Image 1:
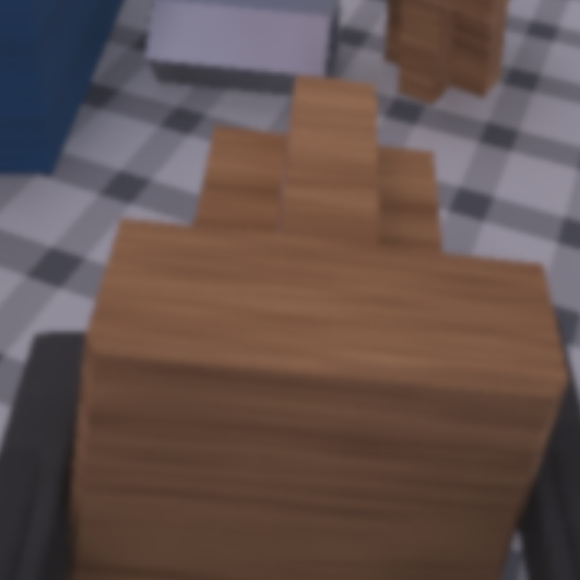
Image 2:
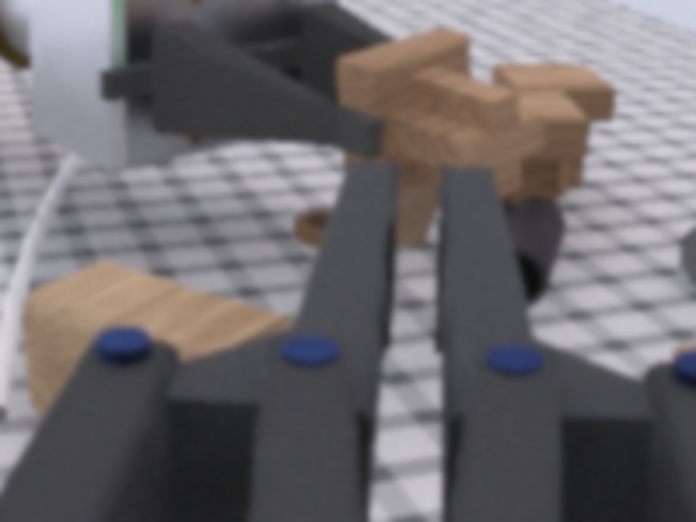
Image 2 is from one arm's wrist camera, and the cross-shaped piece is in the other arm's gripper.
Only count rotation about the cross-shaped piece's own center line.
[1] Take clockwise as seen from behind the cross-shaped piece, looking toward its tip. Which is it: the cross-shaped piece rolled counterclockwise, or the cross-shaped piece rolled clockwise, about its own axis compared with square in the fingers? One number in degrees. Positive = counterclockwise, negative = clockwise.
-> -7.6
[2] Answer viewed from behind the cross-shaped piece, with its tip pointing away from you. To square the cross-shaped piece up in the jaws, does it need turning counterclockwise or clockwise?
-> Counterclockwise
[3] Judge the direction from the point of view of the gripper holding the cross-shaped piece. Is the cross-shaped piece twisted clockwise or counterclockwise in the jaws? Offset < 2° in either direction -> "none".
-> Clockwise
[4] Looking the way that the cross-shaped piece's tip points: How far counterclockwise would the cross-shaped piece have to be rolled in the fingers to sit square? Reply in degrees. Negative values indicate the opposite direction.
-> 7.6
